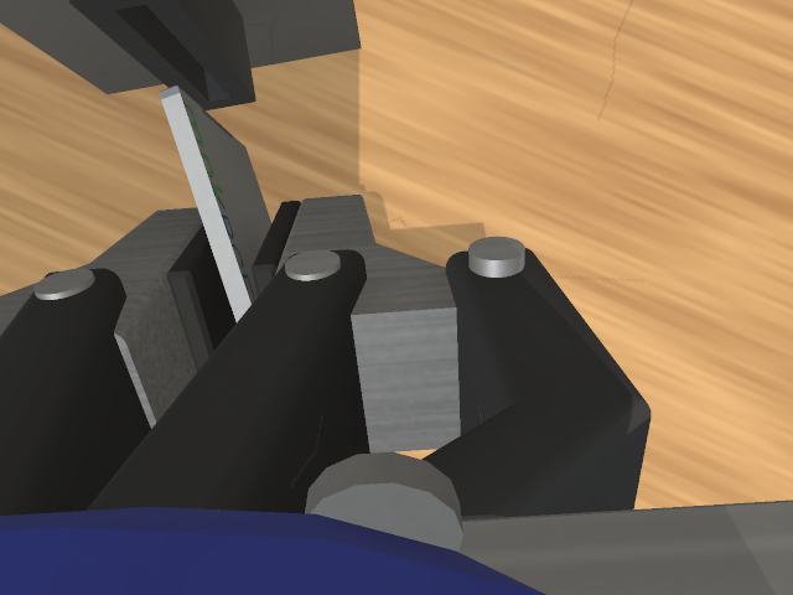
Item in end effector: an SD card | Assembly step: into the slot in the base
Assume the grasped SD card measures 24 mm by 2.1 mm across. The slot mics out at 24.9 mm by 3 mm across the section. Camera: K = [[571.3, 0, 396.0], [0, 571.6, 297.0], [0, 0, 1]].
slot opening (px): [183, 62]
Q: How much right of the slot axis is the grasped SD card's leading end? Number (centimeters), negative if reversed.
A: 0.2
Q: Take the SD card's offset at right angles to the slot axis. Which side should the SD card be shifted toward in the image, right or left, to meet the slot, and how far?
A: Left, 2 mm
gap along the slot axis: 0.6 cm
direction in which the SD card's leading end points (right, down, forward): [-0.32, -0.95, 0.01]
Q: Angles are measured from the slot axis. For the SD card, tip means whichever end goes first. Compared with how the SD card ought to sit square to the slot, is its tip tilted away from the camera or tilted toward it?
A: Away from the camera
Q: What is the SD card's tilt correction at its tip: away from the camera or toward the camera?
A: The tip needs 3° toward the camera.
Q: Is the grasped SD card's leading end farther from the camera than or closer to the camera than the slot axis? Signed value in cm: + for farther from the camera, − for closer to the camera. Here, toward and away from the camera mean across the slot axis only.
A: 0.5
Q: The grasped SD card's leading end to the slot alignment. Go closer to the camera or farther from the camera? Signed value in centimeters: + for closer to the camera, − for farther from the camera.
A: 0.5
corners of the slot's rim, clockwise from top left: [114, 10], [145, 4], [230, 97], [209, 101]
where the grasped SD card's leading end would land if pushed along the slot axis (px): [201, 79]
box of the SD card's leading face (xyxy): [158, 83, 245, 150]
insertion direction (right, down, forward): [-0.16, -0.99, 0.01]
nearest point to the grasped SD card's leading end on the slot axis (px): [191, 109]
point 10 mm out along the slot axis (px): [197, 146]
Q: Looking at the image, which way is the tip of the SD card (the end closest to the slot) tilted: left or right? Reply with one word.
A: left
